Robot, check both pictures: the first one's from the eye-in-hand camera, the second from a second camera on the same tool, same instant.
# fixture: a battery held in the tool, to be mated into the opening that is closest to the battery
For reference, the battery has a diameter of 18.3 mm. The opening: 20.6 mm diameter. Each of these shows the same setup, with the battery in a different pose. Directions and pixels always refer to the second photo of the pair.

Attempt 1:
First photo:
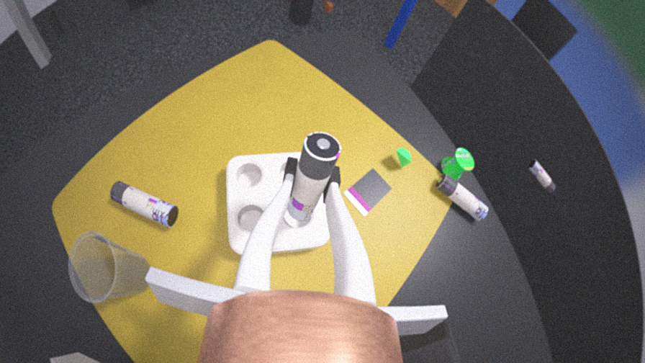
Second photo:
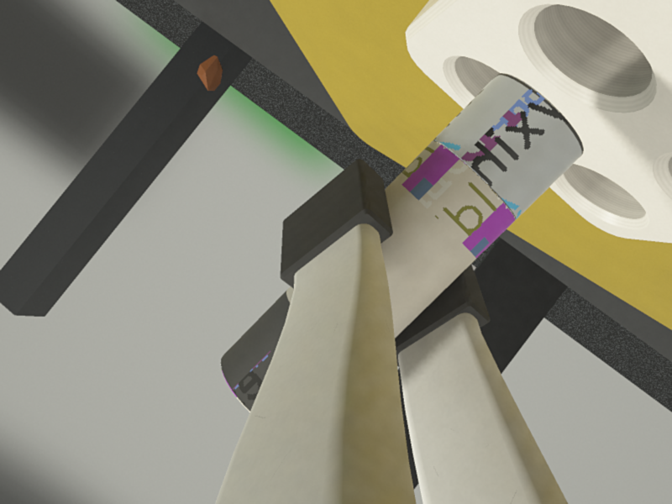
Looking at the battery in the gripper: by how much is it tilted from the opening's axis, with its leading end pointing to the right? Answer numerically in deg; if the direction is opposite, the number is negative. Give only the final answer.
+7.6
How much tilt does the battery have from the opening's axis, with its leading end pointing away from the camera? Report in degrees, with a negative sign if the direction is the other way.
-9.1
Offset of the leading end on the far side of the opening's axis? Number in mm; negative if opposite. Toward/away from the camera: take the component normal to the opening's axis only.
-0.2

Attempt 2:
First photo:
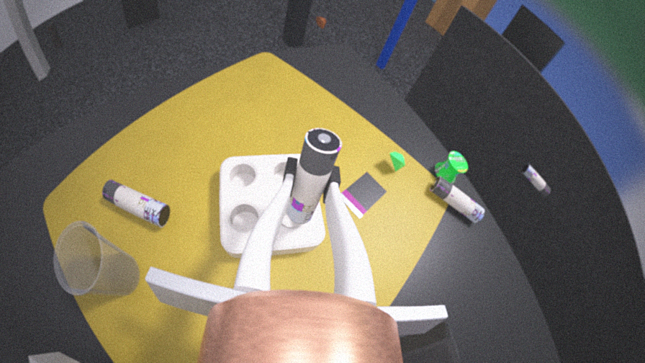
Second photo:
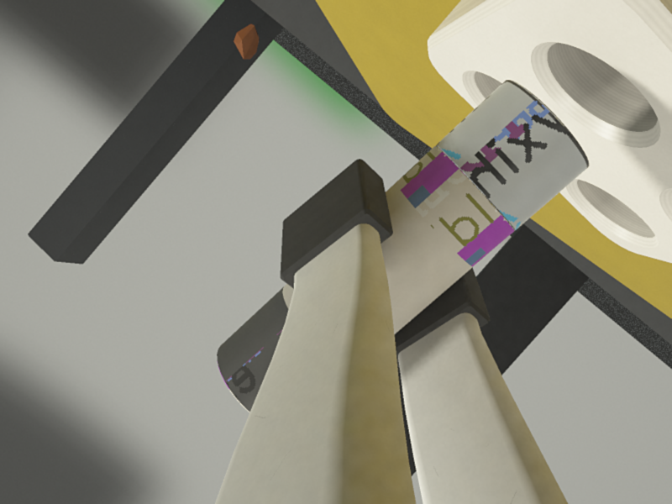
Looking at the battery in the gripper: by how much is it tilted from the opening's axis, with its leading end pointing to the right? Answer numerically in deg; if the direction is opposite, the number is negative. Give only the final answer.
+7.4
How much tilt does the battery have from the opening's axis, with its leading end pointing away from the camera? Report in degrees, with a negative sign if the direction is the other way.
-9.0
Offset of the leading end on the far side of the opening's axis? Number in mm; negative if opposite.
-4.9

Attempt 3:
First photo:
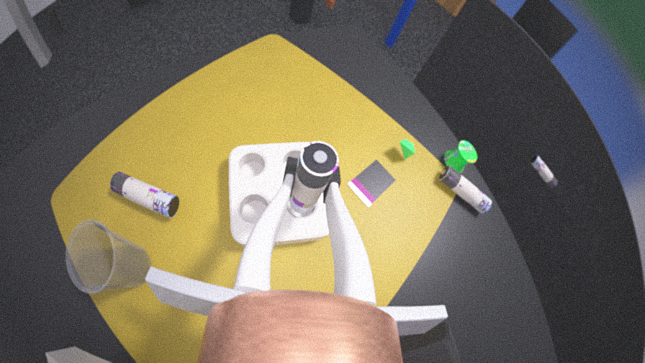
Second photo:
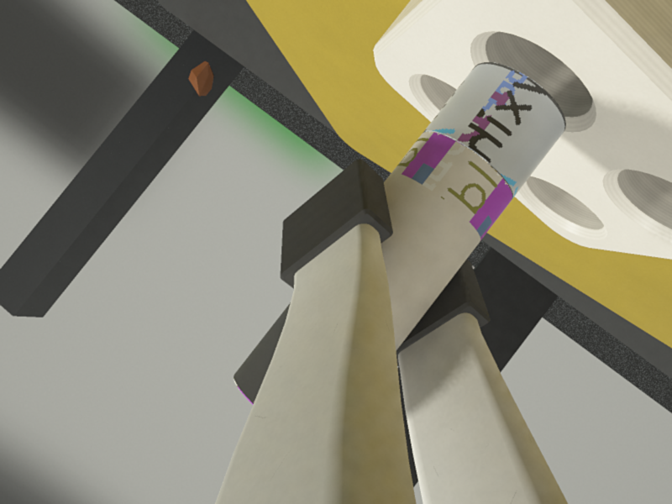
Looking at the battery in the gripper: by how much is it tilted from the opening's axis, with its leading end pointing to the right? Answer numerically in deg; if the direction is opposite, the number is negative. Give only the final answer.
0.0
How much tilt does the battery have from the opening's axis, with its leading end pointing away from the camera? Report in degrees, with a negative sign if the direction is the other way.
0.0
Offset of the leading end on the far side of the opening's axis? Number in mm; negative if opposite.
0.0

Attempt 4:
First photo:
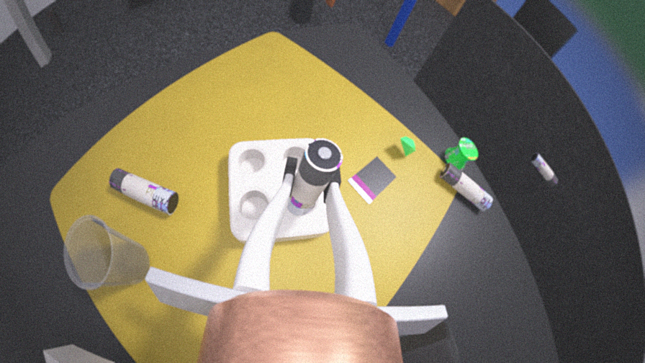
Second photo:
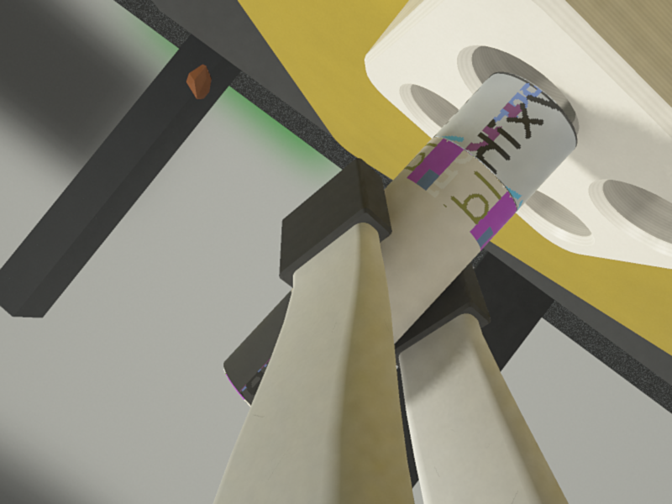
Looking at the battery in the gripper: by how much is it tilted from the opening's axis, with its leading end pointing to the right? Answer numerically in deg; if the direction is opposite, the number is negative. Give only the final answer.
+5.1
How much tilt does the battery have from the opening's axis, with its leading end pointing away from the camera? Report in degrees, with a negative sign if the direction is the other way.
-1.4
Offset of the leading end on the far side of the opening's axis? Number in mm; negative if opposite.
-2.6

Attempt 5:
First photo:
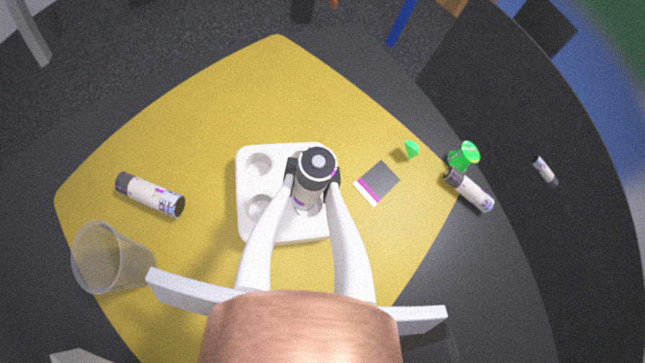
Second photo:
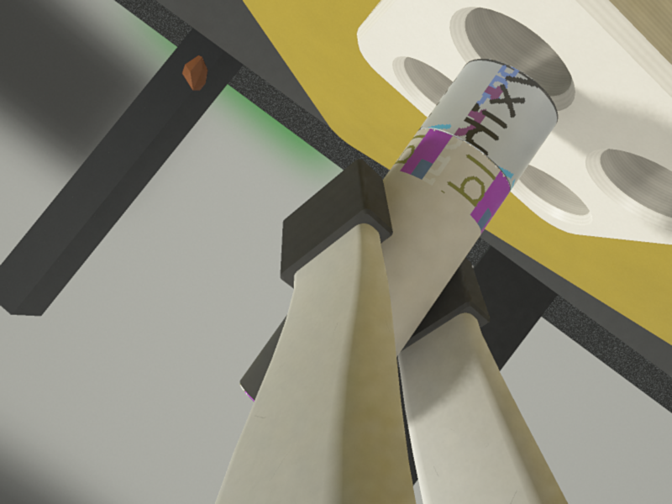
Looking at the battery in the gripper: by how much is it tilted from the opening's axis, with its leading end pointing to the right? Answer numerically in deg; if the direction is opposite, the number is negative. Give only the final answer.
-2.7
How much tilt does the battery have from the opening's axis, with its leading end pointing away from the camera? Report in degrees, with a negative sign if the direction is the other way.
+2.9
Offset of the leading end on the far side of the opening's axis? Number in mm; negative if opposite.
+3.2

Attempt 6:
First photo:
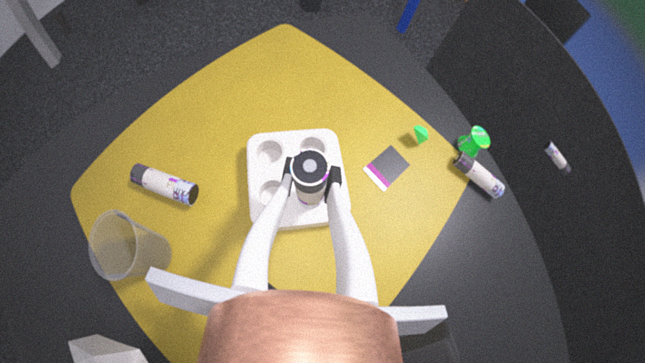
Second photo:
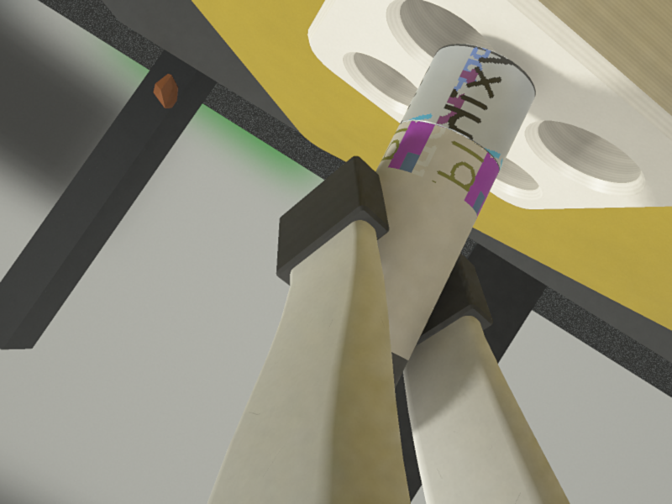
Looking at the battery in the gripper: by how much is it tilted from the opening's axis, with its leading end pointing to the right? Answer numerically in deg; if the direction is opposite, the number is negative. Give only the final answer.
-6.6
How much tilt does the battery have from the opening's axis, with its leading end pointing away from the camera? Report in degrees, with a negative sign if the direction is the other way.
+2.1
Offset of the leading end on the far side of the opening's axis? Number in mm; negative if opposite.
-5.1
